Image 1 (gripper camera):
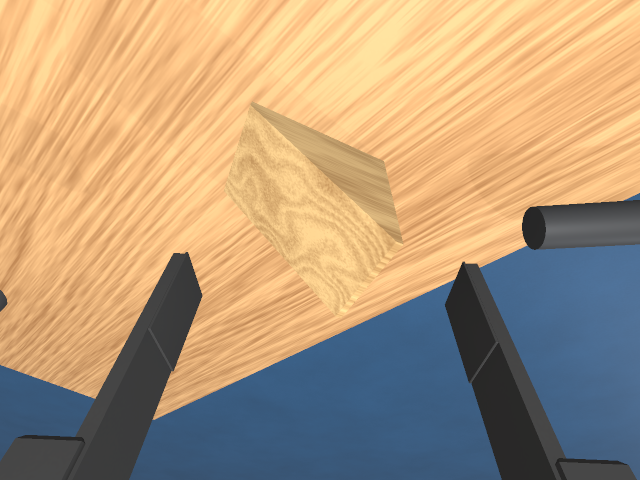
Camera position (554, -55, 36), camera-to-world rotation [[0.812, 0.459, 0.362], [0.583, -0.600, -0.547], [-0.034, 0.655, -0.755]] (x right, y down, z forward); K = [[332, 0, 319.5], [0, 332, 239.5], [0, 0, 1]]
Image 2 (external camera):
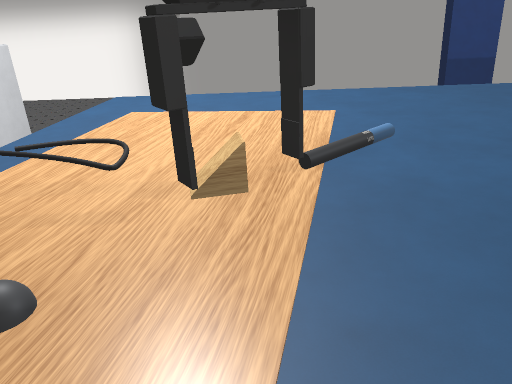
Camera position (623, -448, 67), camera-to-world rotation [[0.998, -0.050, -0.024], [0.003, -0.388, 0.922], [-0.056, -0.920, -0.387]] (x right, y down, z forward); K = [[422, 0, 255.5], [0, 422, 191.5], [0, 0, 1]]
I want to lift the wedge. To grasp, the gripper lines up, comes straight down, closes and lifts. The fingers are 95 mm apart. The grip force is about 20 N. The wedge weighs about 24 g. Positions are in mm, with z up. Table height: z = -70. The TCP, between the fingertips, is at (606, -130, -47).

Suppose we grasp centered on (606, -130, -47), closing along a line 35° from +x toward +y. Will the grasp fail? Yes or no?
Yes
